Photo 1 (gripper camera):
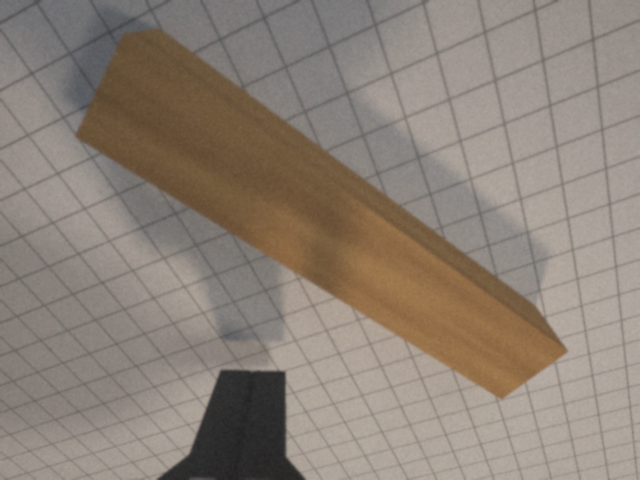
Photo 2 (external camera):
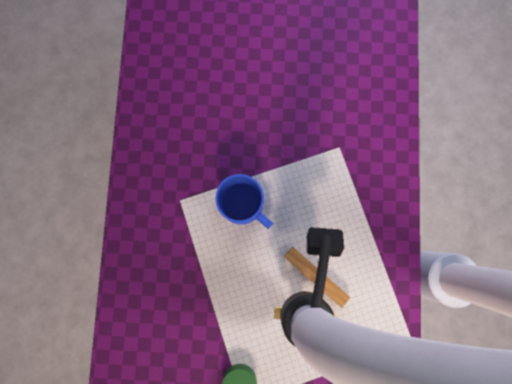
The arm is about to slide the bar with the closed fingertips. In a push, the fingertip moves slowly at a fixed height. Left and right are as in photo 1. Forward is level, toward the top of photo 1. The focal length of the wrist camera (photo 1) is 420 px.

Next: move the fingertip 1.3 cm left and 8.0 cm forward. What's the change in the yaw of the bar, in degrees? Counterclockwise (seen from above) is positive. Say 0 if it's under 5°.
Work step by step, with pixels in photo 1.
The push goes from [253, 382] to [164, 117].
In photo 1, it goes mostly up.
The center of mass is at [353, 239].
The push's line passes left of the center of mass.
Pushing up, left of the center of mass, turns it clockwise.
Answer: -17

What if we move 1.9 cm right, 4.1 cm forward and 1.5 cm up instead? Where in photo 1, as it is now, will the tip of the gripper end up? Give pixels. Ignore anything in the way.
[315, 308]

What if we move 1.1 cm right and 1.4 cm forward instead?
[288, 348]
